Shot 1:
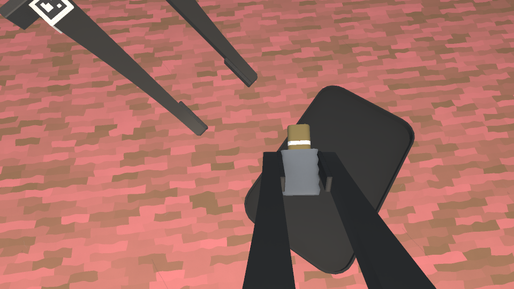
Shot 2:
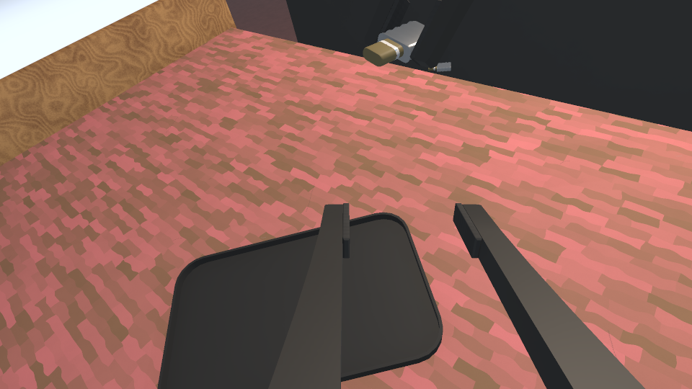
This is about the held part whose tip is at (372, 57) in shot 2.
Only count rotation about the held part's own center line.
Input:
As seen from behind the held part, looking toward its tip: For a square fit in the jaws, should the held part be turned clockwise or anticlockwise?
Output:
Clockwise
